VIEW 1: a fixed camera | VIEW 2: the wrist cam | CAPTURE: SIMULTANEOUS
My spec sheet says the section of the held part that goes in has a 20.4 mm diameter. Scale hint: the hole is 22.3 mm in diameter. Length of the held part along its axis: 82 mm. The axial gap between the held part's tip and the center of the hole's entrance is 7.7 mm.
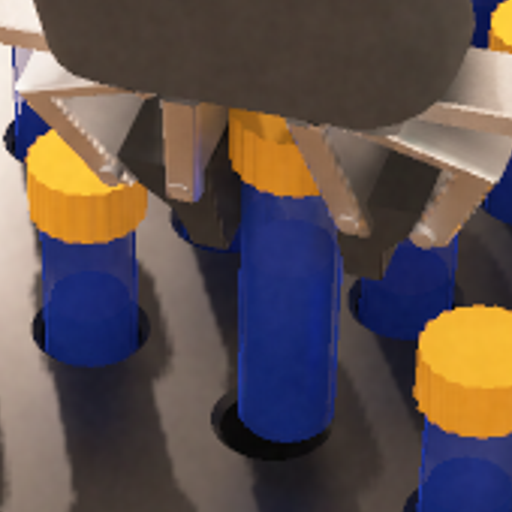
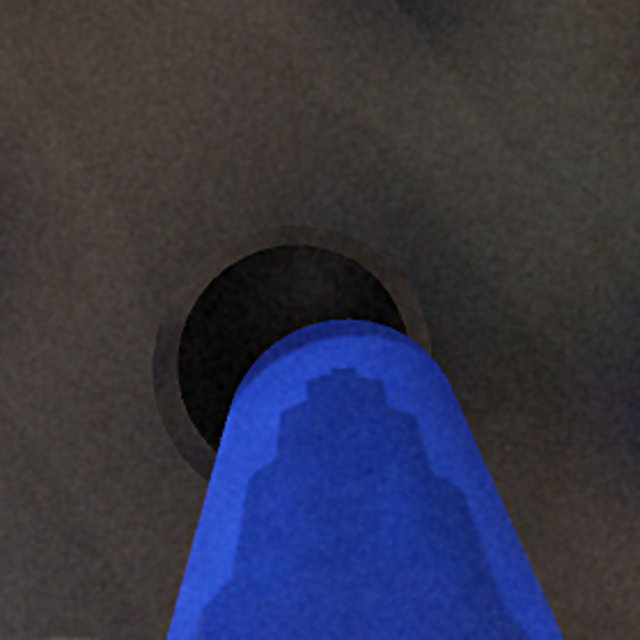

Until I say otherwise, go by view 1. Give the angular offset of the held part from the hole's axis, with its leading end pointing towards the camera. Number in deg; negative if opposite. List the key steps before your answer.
Leading end at (285, 410)
50 mm back along its center line: (292, 230)
If it were straight, that would be at (293, 219)
The difference has a component of 10.2 px towards the camera
At about 3.13 px/mm, that's 10.2 / 3.13 = 3.3 mm
Its back end leans asin(3.3 / 50) = 4° that way, so its leading end points away from the camera
So: -4

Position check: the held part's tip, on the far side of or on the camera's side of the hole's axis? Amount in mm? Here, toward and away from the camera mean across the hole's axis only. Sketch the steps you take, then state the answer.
Leading end at (285, 410), hole at (272, 419)
Gap along the axis ≈ 7.7 mm
Pushed straight in, it lands at (284, 438)
Its miss has a component of 18.4 px towards the camera
Scale that way ≈ 3.12 px/mm
Offset = 18.4 / 3.12 = 5.9 mm
So: camera's side, 5.9 mm

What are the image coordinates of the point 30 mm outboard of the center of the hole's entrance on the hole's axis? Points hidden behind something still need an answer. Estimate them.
(276, 309)

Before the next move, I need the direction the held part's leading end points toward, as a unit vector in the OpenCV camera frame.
[0.02, 0.62, 0.79]

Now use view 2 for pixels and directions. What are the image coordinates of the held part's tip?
(343, 433)

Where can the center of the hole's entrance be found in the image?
(293, 365)

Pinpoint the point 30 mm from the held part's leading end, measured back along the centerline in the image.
(356, 593)

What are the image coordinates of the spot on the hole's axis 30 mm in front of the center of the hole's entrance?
(274, 452)

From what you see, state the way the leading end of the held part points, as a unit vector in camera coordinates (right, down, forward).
[-0.10, 0.01, 0.99]

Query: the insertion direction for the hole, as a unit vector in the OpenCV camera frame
[-0.08, 0.07, 0.99]

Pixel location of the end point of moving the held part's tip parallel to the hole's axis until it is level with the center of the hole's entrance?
(343, 412)

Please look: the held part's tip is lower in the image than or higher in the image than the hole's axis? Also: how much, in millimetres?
lower, 4.5 mm

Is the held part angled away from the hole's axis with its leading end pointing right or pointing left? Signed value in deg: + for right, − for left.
-1

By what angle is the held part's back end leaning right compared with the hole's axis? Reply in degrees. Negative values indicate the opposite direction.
1
